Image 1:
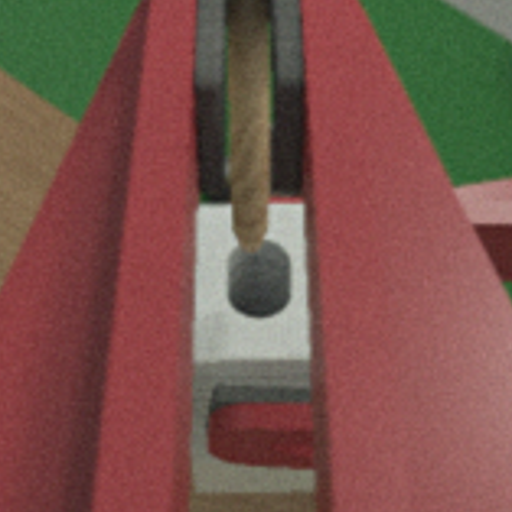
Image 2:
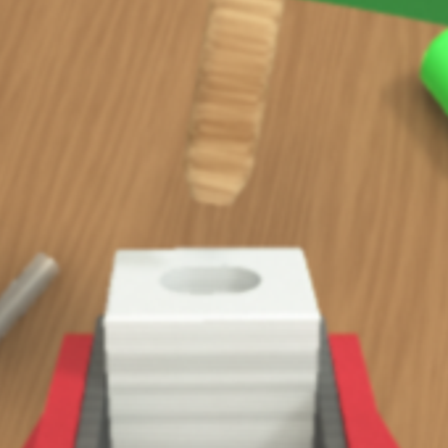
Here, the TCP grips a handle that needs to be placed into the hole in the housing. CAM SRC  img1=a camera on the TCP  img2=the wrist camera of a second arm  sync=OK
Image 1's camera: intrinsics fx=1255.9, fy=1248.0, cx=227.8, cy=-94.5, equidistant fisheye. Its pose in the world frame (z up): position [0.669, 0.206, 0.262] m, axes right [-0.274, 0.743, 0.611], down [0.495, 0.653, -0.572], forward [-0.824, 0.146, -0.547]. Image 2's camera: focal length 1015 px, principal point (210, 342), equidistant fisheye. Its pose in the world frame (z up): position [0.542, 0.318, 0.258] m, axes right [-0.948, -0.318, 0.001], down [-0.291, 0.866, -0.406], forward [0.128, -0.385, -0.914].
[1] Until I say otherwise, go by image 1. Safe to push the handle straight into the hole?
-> Not yet. Tilt the handle's back end 9.5 deg toward the viewer, pivoting on its leading end. Then push it straight in.
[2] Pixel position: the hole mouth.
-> (259, 278)
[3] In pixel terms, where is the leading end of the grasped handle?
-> (250, 237)
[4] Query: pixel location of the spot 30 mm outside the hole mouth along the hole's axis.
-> (258, 145)
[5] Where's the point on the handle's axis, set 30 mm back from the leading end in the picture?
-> (248, 57)
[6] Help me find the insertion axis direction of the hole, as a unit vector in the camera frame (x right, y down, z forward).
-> [0.02, 0.73, 0.68]
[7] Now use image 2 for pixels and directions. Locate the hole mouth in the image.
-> (210, 279)
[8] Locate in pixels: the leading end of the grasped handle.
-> (211, 199)
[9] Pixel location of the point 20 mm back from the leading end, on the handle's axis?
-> (241, 34)
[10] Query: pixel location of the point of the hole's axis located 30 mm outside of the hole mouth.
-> (209, 32)
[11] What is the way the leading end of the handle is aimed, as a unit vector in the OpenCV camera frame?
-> [-0.16, 0.88, 0.45]
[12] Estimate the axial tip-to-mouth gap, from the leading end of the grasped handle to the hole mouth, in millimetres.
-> 9.9 mm
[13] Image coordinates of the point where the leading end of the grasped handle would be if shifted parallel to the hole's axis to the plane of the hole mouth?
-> (212, 275)
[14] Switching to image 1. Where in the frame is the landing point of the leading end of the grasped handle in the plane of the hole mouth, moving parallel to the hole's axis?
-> (250, 276)
